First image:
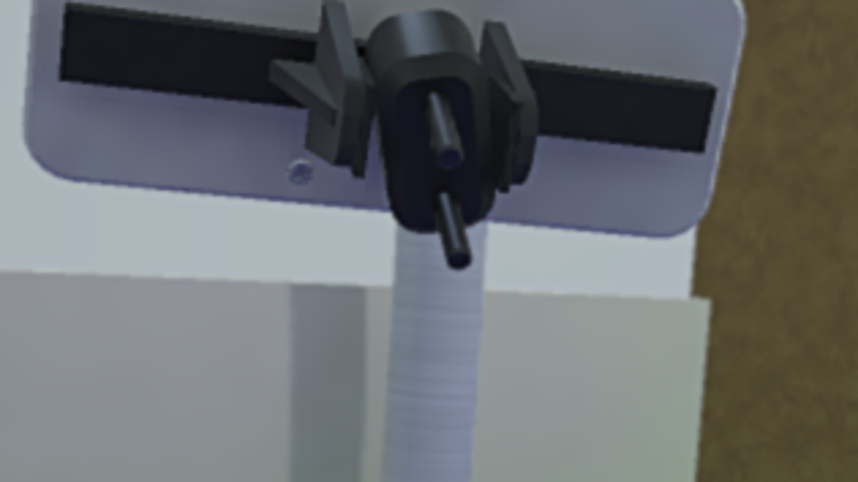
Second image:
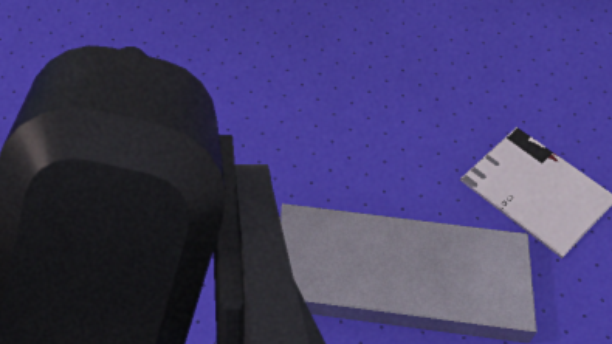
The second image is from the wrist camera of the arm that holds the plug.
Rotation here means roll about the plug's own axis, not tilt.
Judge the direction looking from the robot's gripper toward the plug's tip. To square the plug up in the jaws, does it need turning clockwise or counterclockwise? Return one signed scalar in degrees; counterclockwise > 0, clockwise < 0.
16
